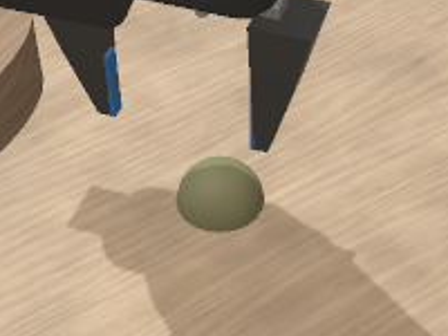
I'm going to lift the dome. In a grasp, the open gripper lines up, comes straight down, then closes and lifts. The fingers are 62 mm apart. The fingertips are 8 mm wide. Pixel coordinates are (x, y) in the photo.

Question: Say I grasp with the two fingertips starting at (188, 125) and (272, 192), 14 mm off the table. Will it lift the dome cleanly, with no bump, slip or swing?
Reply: No.
